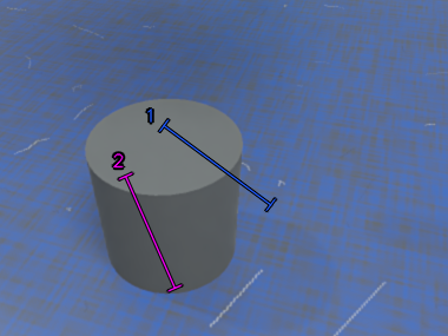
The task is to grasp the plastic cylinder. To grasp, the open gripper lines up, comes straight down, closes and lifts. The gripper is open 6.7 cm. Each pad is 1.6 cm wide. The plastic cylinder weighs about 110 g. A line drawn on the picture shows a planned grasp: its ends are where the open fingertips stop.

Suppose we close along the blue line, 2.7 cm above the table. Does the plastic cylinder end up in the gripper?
No
